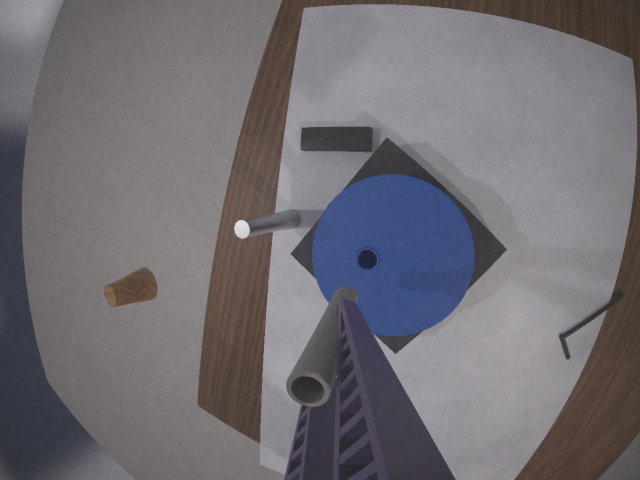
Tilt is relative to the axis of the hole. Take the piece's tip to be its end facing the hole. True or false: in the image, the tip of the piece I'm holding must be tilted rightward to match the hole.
True
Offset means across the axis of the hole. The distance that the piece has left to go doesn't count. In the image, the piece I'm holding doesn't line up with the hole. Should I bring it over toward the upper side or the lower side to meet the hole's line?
upper
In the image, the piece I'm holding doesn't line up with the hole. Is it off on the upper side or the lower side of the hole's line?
lower
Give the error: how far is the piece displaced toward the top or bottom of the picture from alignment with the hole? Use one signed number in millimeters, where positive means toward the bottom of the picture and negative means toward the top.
+13.0 mm
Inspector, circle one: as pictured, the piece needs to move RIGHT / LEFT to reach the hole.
Right
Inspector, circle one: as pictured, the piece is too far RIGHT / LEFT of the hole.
Left
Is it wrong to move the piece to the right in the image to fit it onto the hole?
No
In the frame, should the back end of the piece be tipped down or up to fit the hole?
down
